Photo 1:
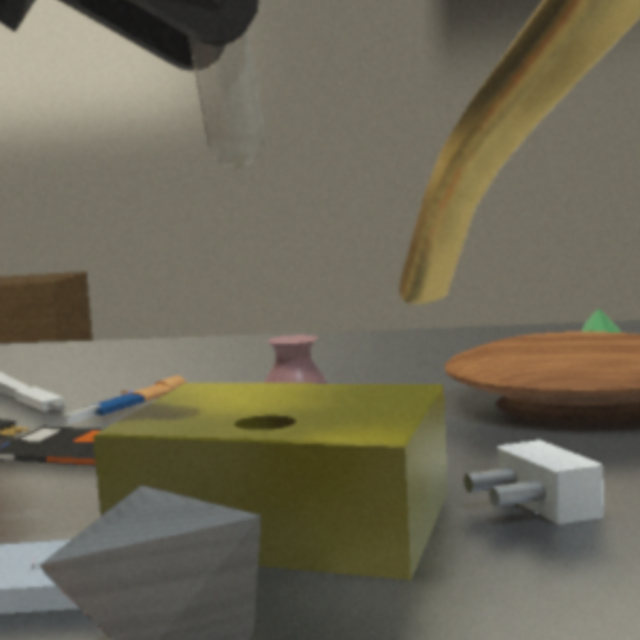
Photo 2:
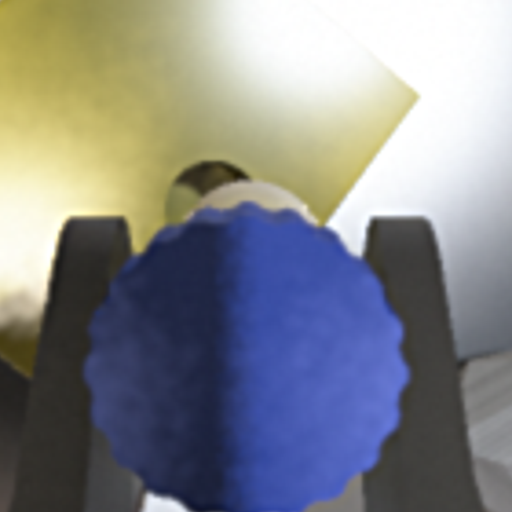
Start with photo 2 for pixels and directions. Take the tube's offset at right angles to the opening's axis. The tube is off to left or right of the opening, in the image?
Left
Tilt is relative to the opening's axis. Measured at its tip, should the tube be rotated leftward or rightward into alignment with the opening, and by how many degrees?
Leftward, 9°
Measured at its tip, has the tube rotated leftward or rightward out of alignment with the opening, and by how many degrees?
Rightward, 9°
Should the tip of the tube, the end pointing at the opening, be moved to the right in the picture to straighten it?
No
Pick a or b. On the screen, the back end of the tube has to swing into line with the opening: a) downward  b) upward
b
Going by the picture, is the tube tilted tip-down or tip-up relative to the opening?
tip-up
